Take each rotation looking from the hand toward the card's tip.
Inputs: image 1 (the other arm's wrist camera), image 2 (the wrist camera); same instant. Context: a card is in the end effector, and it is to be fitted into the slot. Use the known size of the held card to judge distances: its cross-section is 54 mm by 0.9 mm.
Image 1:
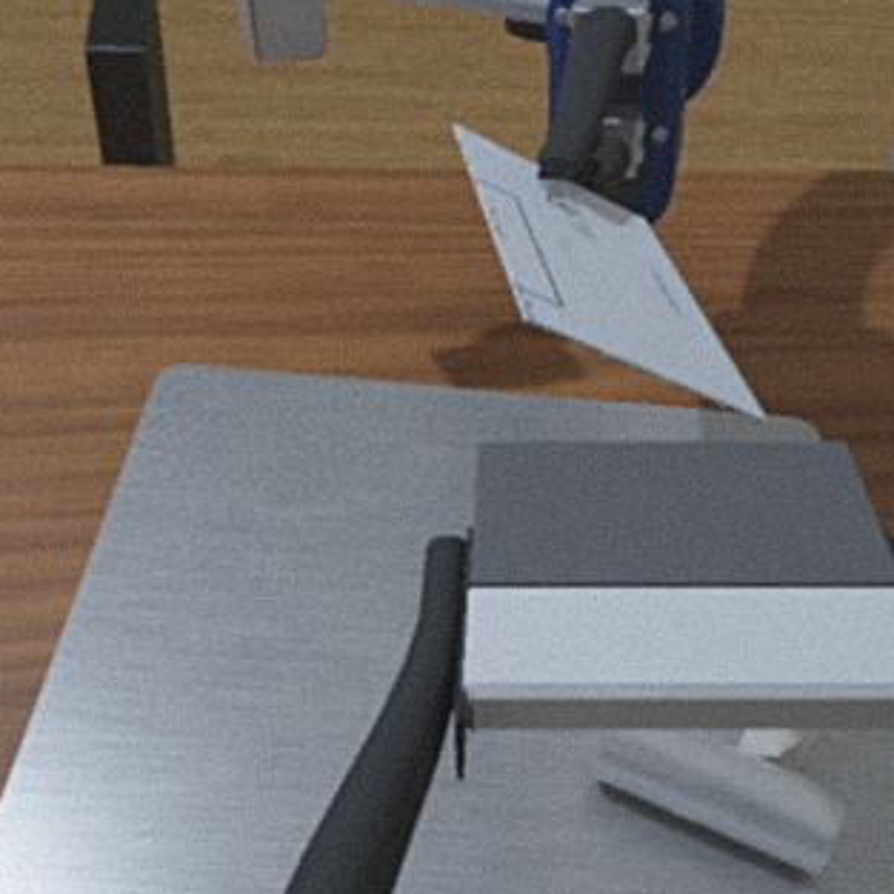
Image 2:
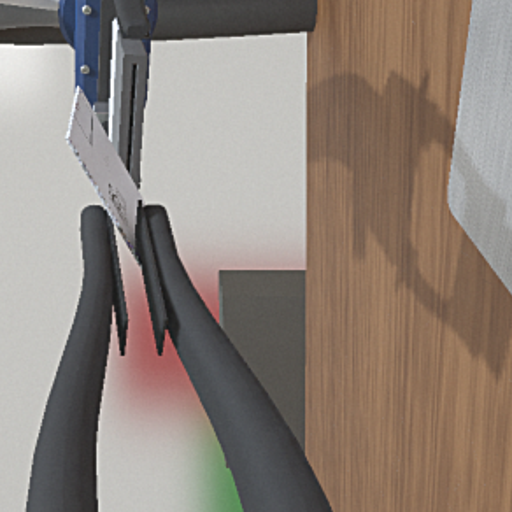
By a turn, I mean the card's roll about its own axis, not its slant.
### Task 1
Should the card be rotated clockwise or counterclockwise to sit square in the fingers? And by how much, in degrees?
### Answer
30 deg clockwise
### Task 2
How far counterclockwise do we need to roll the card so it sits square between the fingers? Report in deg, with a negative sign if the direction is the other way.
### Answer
-30
